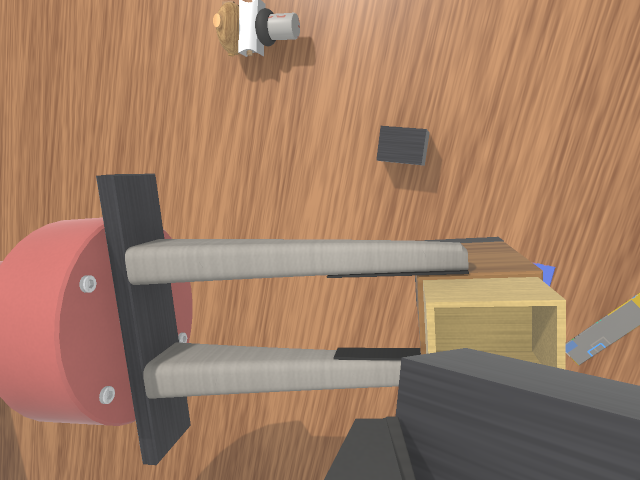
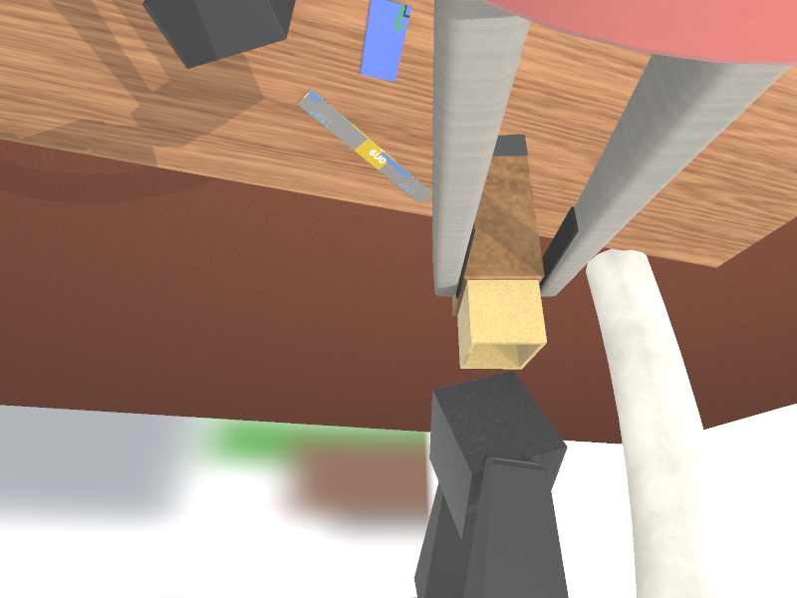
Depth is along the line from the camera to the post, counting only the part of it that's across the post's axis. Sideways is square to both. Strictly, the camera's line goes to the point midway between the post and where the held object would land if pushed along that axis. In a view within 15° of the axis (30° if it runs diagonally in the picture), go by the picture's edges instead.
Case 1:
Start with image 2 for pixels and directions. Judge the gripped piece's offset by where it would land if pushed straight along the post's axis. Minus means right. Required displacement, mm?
-10.7 mm

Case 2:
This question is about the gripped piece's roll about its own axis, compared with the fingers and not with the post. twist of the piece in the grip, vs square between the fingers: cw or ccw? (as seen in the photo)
cw

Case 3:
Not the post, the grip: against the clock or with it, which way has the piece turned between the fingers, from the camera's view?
with

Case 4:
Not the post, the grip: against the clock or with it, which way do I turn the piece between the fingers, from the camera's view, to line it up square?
against

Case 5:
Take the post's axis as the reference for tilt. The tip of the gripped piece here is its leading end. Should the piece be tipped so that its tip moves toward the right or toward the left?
Its tip should move toward the right.

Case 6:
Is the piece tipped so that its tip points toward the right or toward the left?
Its tip points toward the left.

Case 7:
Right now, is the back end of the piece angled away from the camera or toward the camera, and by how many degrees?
Toward the camera, 27 degrees

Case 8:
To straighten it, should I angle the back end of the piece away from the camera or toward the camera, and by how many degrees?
Away from the camera, 27 degrees

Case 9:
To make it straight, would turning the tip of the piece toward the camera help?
Yes

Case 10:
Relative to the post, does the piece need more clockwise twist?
No.

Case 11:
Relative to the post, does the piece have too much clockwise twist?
Yes.

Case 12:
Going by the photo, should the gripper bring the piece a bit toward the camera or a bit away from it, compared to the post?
A bit toward the camera, 4.0 mm.

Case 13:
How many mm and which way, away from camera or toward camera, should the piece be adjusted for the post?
4.0 mm toward the camera.

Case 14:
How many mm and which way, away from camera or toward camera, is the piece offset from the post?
4.0 mm away from the camera.
